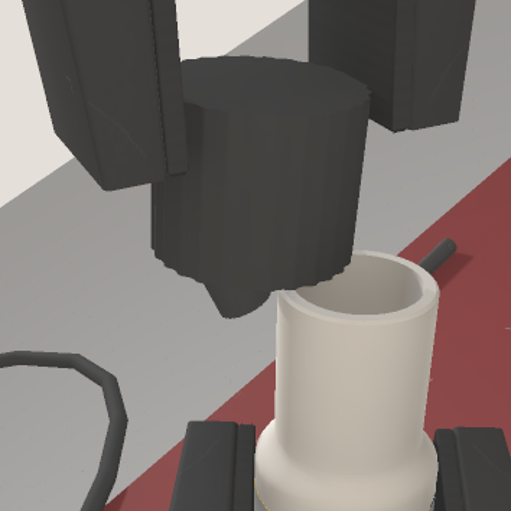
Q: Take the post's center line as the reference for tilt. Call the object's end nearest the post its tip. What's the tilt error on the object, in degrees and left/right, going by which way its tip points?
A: 2.9° left
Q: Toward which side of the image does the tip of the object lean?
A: Left
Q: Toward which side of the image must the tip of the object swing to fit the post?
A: Right
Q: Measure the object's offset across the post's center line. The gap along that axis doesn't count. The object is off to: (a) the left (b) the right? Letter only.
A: a
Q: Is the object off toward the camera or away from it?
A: away
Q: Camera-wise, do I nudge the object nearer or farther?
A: nearer
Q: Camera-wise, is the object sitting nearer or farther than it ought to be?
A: farther
